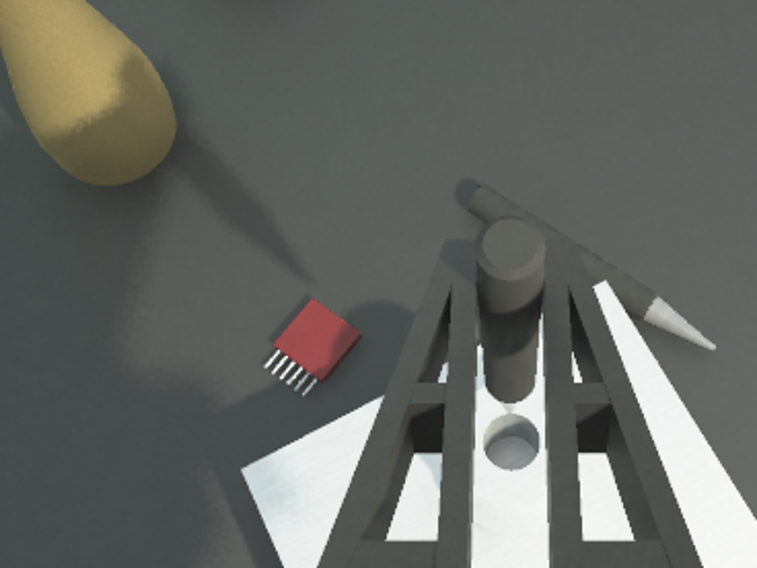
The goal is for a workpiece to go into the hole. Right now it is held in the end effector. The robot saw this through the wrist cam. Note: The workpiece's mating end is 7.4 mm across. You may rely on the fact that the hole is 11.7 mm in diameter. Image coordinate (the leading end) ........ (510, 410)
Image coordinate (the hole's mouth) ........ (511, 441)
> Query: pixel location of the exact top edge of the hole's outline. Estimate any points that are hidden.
(511, 413)
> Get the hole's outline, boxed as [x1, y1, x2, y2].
[482, 413, 540, 470]
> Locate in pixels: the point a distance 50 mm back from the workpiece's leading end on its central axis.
(510, 317)
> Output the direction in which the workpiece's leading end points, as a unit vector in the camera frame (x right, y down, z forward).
[0.00, 0.42, 0.91]
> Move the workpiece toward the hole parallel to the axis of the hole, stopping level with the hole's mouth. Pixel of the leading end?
(510, 441)
